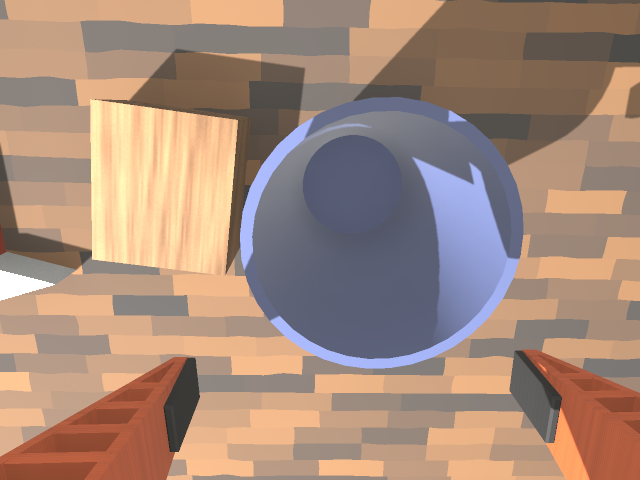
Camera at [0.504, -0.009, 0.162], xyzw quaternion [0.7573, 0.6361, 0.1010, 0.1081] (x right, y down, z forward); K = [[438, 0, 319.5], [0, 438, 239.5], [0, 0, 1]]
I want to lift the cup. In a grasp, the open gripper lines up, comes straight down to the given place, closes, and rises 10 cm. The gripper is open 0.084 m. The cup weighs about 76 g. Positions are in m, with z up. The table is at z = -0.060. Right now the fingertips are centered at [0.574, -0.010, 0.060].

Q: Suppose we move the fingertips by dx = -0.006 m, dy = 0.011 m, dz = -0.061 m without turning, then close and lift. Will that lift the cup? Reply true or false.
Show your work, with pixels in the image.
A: Open fingertips: [258, 268] and [470, 264]
Their height above the table: 0.059 m
Way in: clear.
The fingers overlap it by 0.043 m from their tips.
Width at the pads: 0.073 m
Once gripped, the pads press on it about 10° from head-on.
Weight: about 76 g
Center of mass: [362, 205], 0.023 m horizontally from the middle of where it's gripped
The pads can hold that.
Answer: true

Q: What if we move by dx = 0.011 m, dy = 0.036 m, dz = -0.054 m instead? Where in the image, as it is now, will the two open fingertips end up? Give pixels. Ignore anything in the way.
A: [329, 303] and [543, 299]

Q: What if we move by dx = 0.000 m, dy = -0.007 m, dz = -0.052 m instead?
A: [213, 299] and [433, 294]
